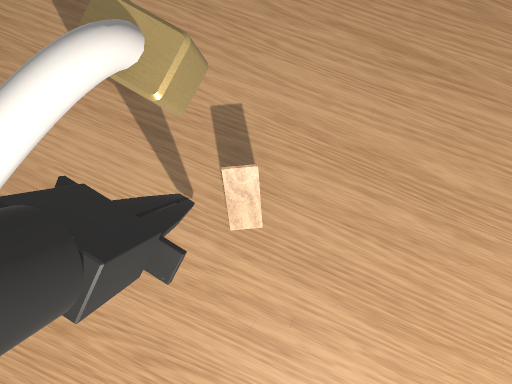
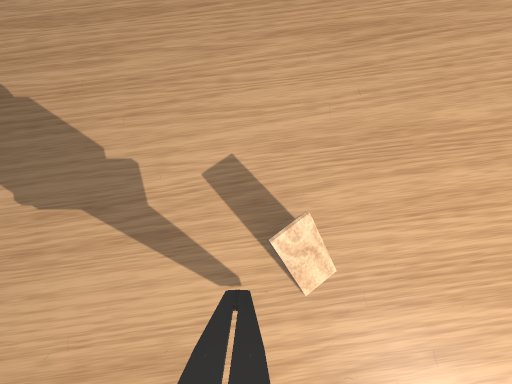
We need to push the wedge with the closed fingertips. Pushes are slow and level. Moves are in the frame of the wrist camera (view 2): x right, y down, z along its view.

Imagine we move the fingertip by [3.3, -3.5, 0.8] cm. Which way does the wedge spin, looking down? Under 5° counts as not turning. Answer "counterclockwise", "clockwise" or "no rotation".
clockwise

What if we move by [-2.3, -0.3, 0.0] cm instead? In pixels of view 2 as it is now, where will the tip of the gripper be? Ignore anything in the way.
[207, 289]

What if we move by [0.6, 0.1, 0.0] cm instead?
[246, 293]
